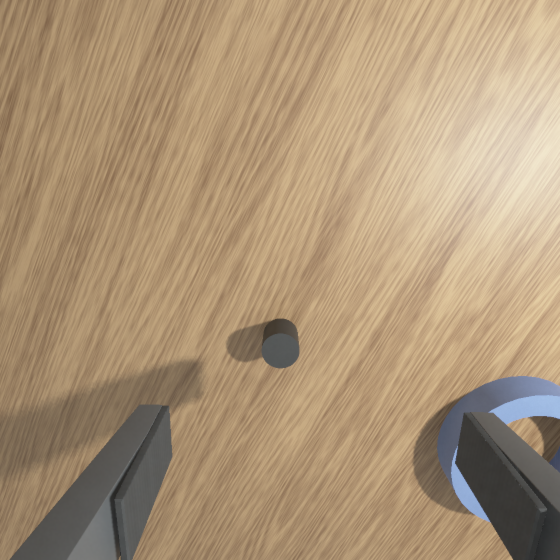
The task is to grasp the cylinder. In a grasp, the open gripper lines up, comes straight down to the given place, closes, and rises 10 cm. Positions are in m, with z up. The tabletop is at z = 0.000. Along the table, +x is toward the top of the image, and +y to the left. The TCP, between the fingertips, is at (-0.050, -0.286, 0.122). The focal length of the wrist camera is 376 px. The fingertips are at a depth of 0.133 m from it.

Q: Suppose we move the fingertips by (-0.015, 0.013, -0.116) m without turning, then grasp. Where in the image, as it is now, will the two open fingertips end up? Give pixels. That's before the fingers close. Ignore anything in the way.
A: (202, 336) and (356, 339)

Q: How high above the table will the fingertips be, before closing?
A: 0.006 m

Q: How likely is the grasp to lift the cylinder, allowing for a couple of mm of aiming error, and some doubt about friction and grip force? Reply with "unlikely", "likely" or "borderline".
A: likely

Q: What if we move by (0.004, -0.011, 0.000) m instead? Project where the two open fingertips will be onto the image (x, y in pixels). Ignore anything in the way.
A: (202, 422) and (492, 429)

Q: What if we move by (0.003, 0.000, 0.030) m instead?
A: (139, 493) and (510, 501)

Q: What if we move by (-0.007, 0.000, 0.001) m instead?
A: (172, 448) and (457, 455)

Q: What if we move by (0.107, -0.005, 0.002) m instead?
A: (157, 100) and (529, 109)
